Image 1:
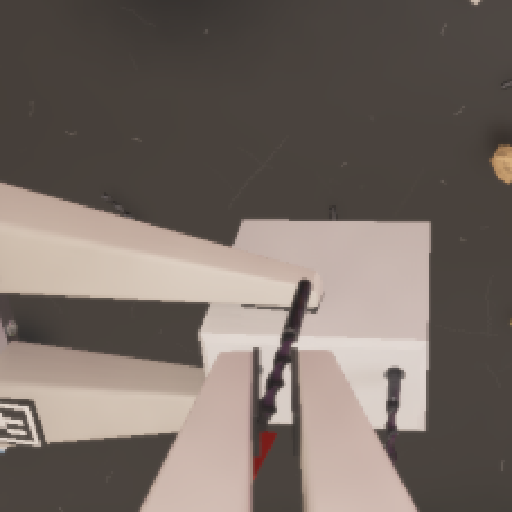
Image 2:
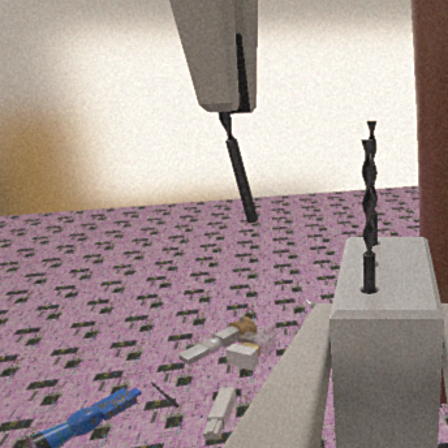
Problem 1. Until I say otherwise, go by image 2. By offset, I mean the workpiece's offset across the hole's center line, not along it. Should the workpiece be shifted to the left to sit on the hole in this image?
No
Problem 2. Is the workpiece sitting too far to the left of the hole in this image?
Yes
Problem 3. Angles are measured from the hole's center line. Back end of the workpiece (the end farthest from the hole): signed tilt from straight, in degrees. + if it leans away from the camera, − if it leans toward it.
2°
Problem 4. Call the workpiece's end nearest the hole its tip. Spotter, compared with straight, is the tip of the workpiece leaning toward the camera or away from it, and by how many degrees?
Toward the camera, 2°
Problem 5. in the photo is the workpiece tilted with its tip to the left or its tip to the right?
right
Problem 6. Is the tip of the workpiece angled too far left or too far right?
Too far right
